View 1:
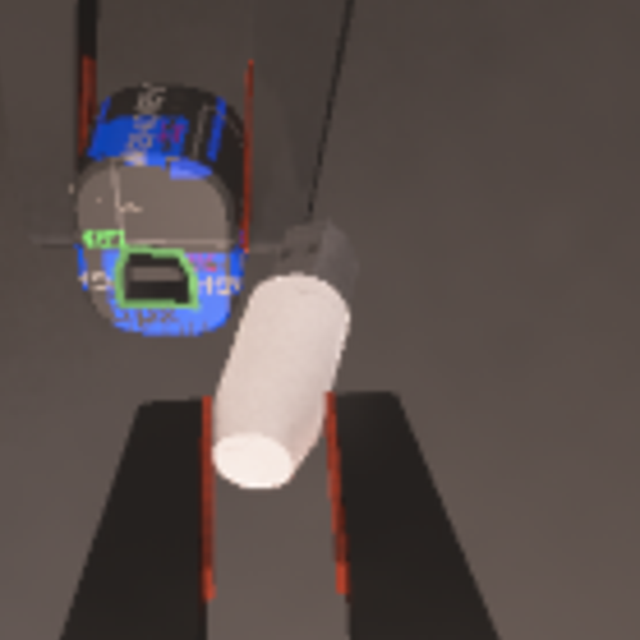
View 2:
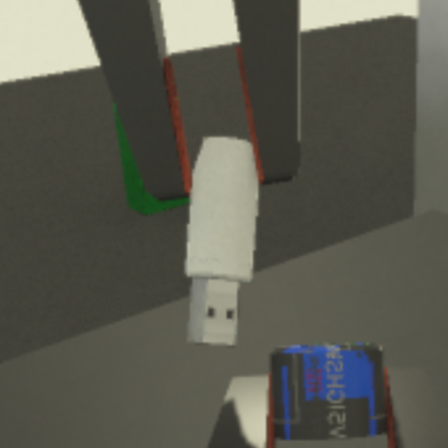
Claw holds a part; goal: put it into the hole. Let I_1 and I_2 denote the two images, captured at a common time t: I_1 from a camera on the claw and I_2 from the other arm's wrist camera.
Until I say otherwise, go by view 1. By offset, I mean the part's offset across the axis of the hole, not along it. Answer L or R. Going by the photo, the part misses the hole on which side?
R
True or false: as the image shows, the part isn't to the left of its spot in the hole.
True
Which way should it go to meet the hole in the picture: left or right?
Left
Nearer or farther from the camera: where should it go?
farther
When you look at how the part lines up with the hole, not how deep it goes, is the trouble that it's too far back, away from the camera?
No
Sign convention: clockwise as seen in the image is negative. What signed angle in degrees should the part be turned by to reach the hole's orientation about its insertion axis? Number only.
-21
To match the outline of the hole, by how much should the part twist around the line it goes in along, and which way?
Clockwise, 21°.
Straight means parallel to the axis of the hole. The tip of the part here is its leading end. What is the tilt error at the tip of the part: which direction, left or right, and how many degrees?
Right, 7°
